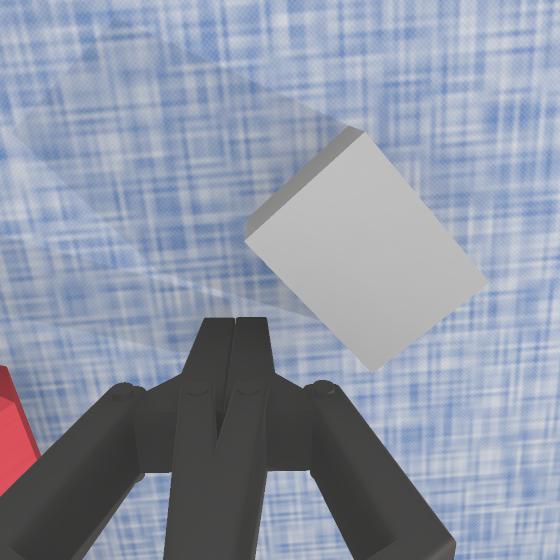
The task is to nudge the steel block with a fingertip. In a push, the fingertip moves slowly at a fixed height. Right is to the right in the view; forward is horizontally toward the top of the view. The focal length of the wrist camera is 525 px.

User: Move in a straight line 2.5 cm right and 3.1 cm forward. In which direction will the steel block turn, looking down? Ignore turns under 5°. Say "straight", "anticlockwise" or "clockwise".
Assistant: clockwise

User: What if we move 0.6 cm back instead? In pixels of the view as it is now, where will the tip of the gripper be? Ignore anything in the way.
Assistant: (235, 361)

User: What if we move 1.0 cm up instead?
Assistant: (233, 358)

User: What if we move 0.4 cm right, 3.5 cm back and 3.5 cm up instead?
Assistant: (249, 543)

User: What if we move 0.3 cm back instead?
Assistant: (236, 351)
